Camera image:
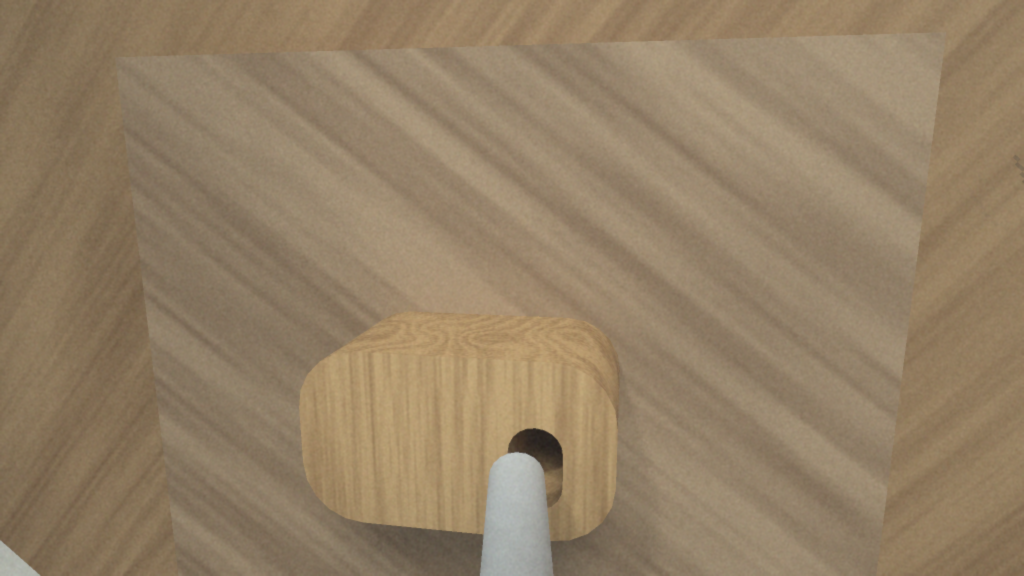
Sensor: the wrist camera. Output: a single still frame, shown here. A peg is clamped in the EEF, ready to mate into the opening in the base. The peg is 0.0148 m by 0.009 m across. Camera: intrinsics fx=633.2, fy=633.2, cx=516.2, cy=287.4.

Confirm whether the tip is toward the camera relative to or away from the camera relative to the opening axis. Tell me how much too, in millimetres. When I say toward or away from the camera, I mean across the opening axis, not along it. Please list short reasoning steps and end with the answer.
Tip at [516, 492], opening at [535, 469]
Gap along the axis ≈ 7.9 mm
Pushed straight in, it lands at [524, 469]
Its miss has a component of 3.7 px away from the camera
Scale that way ≈ 5.19 px/mm
Offset = 3.7 / 5.19 = 0.7 mm
So: Away, 0.7 mm
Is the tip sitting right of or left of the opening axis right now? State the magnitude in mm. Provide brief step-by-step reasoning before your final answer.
Tip at [516, 492], opening at [535, 469]
Gap along the axis ≈ 7.9 mm
Pushed straight in, it lands at [524, 469]
Its miss has a component of 10.2 px left
Scale that way ≈ 5.76 px/mm
Offset = 10.2 / 5.76 = 1.8 mm
So: Left, 1.8 mm
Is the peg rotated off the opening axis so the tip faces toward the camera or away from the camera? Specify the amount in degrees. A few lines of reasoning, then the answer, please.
If it were straight, the peg would be seen about 31° from end-on
It's seen about 29° from end-on
Its rear end leans 31 - 29 = 2° toward the camera, so its tip points away from the camera
So: Away, 2°
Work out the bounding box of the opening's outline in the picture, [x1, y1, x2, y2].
[507, 428, 563, 509]
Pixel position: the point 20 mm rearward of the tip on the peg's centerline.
[516, 570]
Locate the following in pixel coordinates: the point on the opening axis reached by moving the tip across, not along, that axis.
[528, 492]
